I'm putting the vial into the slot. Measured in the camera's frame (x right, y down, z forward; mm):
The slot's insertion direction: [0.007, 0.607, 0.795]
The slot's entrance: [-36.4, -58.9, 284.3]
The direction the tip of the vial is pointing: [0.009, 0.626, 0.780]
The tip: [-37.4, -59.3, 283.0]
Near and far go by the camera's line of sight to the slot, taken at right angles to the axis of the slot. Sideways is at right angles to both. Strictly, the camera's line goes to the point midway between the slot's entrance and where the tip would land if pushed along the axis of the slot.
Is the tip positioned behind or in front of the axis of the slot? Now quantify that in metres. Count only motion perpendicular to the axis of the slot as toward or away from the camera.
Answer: 0.000 m
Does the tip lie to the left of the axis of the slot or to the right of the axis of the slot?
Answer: left
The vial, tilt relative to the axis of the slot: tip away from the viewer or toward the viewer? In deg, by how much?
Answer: 1° toward
